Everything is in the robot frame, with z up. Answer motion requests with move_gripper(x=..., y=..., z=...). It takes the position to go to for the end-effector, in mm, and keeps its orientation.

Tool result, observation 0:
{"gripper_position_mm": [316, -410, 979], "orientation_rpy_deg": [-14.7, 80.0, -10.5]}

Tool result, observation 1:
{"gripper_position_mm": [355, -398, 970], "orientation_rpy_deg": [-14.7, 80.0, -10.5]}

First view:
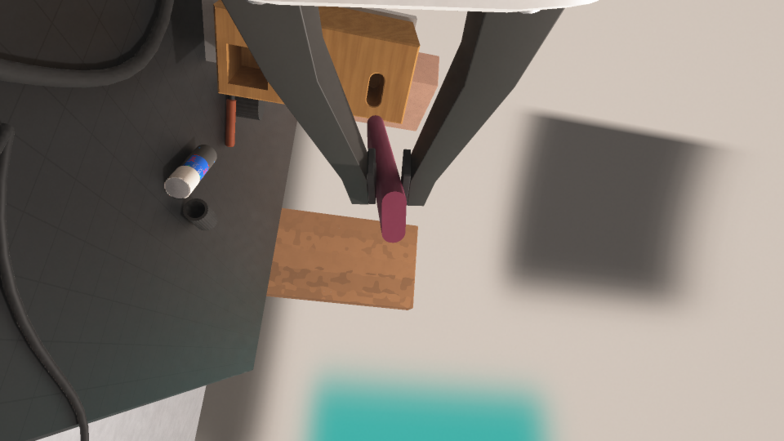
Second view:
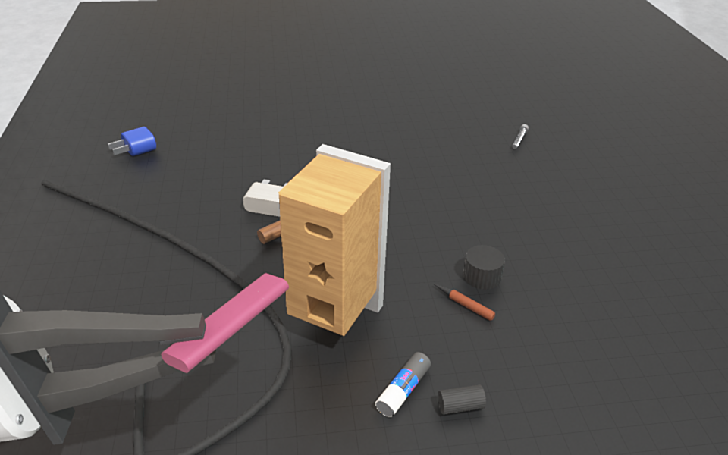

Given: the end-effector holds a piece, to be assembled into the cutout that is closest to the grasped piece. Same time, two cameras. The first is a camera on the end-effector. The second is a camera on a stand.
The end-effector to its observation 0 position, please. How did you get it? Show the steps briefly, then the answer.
Now at [355, -398, 970]
Move by [-39, -12, 9]
x: 355 - 39 = 316
y: -398 - 12 = -410
z: 970 + 9 = 979
=> move_gripper(x=316, y=-410, z=979)
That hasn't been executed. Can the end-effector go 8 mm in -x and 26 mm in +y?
move_gripper(x=347, y=-372, z=970)
